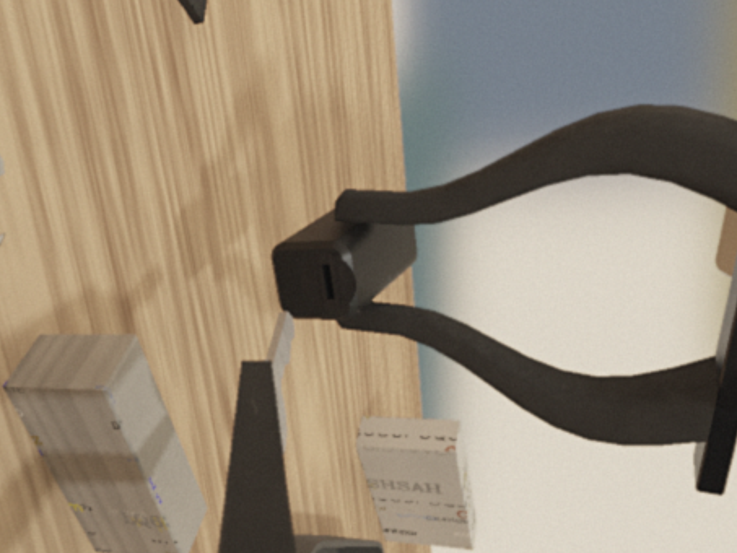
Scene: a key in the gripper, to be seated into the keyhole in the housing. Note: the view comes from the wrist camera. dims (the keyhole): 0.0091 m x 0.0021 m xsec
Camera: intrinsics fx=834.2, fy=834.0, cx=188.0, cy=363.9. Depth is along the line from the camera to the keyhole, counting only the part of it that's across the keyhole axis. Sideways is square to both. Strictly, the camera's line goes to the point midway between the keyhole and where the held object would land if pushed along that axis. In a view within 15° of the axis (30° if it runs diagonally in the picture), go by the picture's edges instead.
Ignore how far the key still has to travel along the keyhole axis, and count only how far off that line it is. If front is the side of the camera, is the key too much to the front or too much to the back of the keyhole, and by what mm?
Too much to the back, 3.6 mm.
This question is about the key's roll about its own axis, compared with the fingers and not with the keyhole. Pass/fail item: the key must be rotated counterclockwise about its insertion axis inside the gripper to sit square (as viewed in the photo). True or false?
False
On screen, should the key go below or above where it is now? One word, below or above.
above
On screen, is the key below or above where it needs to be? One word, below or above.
below
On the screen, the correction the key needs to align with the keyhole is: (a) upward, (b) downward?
(a) upward
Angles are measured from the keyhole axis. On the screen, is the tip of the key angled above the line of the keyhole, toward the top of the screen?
Yes
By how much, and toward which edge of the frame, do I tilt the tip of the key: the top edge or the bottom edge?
18° toward the bottom edge
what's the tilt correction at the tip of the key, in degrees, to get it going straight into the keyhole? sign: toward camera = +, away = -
+11°
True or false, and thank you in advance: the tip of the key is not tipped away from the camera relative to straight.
False
